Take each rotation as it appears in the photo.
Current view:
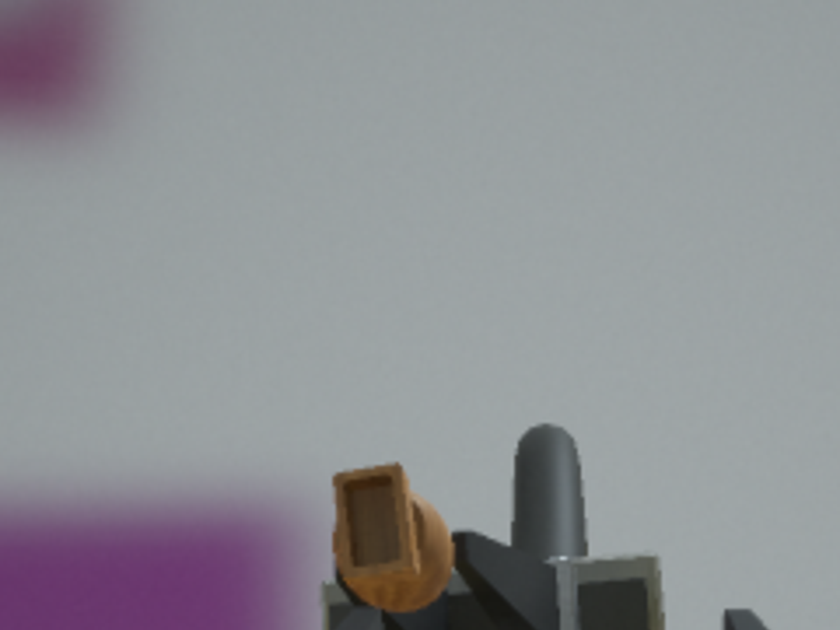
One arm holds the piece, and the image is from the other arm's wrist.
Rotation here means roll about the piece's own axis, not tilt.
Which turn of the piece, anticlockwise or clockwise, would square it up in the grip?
Clockwise
